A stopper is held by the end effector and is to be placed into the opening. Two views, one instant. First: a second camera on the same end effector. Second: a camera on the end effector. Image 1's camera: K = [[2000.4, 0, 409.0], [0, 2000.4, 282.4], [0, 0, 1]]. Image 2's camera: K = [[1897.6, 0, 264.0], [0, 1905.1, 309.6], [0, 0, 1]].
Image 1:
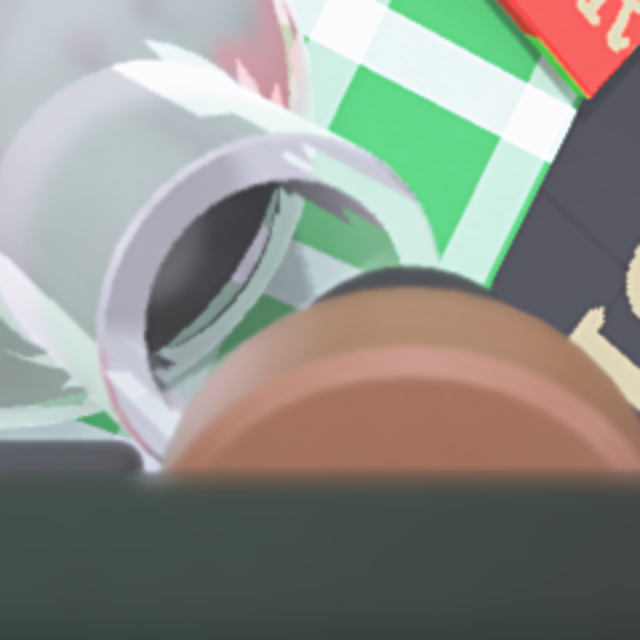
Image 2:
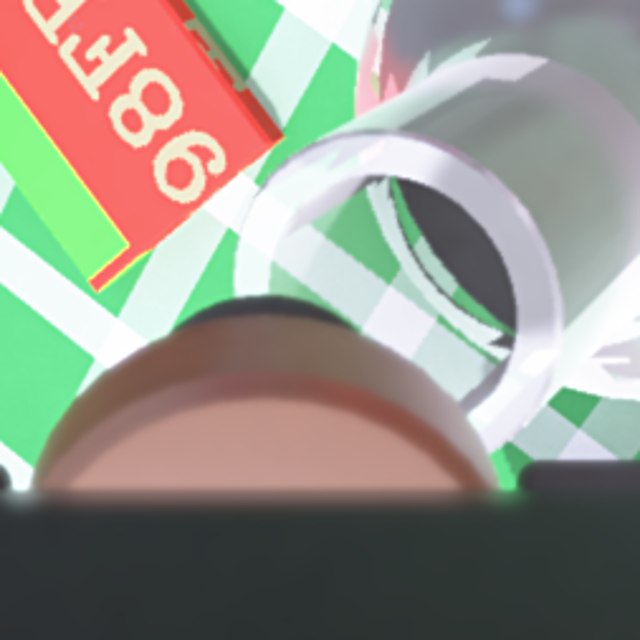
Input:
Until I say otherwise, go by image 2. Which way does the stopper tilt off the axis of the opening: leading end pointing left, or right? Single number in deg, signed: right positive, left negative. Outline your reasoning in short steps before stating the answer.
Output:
Leading end at (264, 418)
10 mm back along its center line: (264, 486)
If it were straight, that would be at (184, 481)
The difference has a component of 72.8 px right
At about 16.29 px/mm, that's 72.8 / 16.29 = 4.5 mm
Its rear end leans asin(4.5 / 10) = 27° that way, so its leading end points left
=> -27
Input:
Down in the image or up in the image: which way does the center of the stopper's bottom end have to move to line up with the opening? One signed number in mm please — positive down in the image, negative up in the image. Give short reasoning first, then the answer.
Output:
Leading end at (264, 418), opening at (389, 305)
Gap along the axis ≈ 19.3 mm
Pushed straight in, it lands at (389, 319)
Its miss has a component of 13.8 px down in the image
Scale that way ≈ 13.72 px/mm
Offset = 13.8 / 13.72 = 1.0 mm
=> -1.0
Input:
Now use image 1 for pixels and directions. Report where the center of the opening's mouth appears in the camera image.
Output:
(278, 316)
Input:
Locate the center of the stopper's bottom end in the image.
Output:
(409, 396)
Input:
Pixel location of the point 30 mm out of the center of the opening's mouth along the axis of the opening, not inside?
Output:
(501, 478)
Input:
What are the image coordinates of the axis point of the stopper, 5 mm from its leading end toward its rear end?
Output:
(409, 430)
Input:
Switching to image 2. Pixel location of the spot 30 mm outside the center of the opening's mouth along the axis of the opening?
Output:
(176, 470)
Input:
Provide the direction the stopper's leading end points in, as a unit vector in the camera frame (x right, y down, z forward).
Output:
[0.00, -0.32, 0.95]
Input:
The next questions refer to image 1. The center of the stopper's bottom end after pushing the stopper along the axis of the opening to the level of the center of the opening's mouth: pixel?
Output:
(277, 302)
